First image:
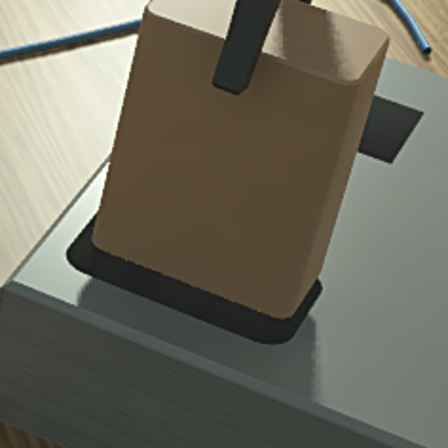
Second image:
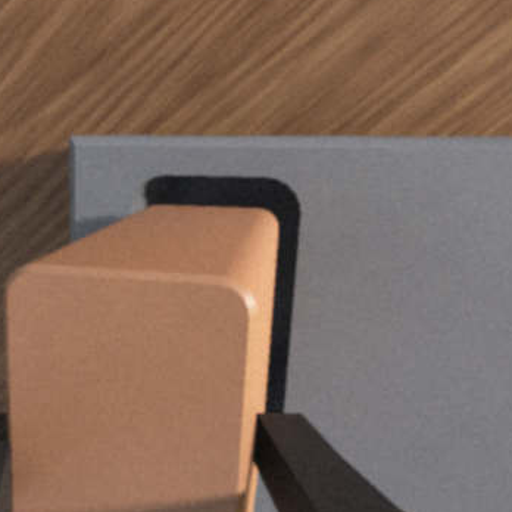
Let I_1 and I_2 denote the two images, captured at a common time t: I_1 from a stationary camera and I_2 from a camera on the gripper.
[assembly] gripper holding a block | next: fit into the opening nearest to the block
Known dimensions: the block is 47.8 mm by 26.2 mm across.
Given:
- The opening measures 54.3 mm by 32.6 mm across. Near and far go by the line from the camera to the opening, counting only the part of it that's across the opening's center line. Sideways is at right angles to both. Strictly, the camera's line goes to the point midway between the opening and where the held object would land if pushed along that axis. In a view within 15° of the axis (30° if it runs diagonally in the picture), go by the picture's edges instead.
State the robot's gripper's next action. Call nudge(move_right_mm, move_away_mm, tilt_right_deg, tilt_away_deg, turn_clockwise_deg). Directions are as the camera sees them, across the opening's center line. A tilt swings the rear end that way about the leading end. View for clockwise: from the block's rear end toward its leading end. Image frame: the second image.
nudge(-0.4, -2.0, 0, 0, 0)
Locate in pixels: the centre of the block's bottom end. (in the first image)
(205, 256)
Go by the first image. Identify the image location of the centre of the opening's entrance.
(193, 270)
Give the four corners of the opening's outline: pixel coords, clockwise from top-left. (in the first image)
(110, 194), (330, 278), (282, 353), (56, 262)
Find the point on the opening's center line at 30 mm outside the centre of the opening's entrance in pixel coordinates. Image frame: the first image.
(221, 165)
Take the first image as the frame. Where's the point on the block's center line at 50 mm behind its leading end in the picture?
(253, 74)
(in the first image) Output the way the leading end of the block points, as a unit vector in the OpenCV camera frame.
[-0.06, 0.80, 0.59]
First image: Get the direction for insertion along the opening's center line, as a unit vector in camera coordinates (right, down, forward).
[-0.06, 0.80, 0.60]
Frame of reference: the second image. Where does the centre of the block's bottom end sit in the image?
(201, 329)
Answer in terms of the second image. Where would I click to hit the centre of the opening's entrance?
(207, 312)
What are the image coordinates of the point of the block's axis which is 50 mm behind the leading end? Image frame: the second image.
(145, 437)
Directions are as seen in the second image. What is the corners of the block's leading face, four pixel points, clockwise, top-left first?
(142, 207), (275, 212), (257, 446), (136, 430)
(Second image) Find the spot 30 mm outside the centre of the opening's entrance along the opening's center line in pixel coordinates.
(182, 359)
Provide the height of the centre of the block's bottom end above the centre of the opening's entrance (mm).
5.4 mm
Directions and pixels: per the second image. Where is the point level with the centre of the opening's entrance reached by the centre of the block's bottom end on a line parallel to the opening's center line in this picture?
(205, 322)
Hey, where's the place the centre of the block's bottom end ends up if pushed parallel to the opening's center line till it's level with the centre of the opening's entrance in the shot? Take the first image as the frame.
(200, 274)
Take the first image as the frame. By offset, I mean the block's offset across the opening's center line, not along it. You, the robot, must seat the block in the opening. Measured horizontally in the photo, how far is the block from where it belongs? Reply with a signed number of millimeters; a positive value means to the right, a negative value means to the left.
+1.8 mm
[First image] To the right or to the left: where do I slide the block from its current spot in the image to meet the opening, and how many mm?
To the left, 1.8 mm
